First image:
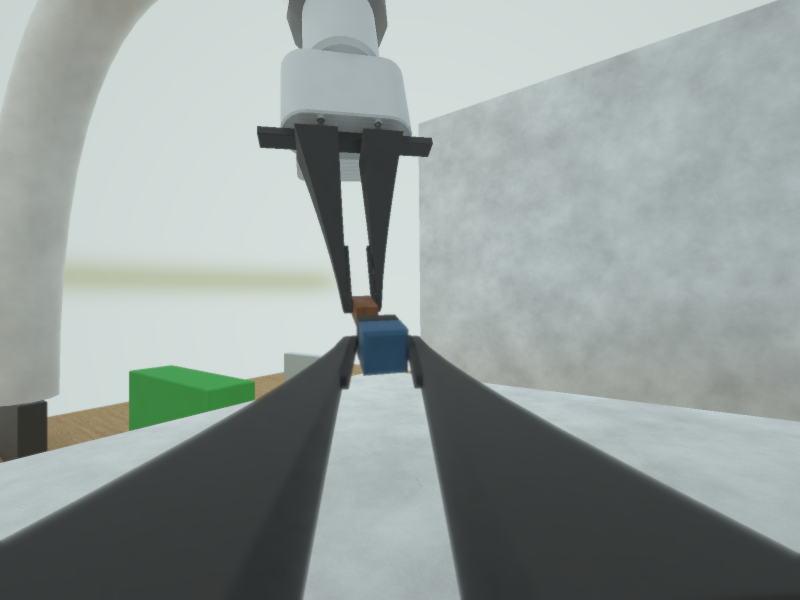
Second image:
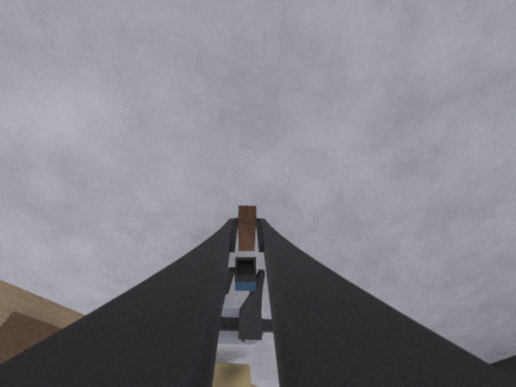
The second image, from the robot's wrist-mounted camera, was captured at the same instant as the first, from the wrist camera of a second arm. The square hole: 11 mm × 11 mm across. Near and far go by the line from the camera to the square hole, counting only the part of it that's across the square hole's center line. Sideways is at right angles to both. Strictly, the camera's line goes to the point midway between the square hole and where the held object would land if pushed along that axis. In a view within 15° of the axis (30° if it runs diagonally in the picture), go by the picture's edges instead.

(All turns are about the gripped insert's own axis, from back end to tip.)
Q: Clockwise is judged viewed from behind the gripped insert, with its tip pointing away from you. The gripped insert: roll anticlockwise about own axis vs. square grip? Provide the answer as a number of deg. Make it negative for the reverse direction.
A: 0
